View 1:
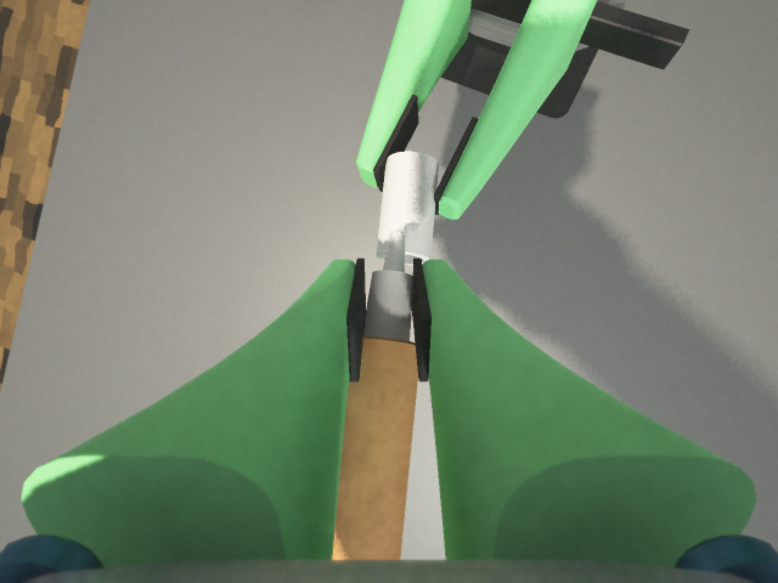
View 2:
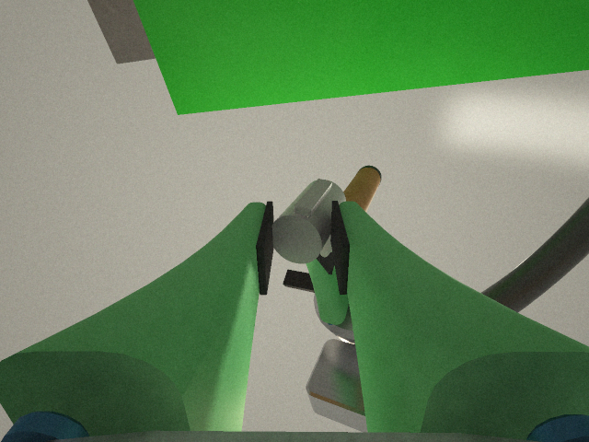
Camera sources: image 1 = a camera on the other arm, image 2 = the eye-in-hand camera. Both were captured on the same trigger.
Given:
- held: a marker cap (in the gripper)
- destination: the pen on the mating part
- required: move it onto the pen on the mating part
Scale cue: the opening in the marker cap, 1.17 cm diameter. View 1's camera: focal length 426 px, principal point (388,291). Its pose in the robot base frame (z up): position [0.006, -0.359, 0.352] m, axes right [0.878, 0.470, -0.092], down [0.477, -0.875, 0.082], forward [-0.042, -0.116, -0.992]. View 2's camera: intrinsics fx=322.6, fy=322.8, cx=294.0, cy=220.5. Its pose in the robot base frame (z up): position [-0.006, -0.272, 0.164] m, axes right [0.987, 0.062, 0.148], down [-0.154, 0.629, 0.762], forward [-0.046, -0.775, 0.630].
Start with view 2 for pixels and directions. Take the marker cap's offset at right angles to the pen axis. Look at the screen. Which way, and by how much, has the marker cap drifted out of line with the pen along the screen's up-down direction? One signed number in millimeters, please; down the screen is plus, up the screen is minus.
-21.7 mm

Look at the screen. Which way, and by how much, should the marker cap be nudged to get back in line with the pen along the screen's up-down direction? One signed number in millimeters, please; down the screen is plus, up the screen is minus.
+21.7 mm

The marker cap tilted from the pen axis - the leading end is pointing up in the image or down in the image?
Up
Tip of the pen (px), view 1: (397,234)
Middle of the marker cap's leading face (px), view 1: (403,259)
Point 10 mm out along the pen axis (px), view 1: (402,195)
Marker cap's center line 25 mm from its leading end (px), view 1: (411,175)
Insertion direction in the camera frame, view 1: [-0.11, 0.97, -0.21]
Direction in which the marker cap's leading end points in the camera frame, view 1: [-0.10, 0.98, -0.14]
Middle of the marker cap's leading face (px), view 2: (324,200)
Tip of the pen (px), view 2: (324,253)
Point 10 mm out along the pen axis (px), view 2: (316,266)
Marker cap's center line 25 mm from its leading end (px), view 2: (299,234)
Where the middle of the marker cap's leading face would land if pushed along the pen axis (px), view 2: (325,199)
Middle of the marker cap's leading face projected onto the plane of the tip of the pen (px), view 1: (402,261)

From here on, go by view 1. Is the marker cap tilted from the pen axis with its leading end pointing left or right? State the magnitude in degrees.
Right, 0.8°

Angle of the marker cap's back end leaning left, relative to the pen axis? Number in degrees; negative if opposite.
0.8

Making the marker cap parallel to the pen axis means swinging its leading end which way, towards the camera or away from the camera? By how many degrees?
Towards, 3.7°

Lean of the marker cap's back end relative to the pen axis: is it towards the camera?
Yes

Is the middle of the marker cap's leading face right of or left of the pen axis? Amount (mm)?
Right, 2.0 mm

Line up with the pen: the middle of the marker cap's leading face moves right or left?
Left
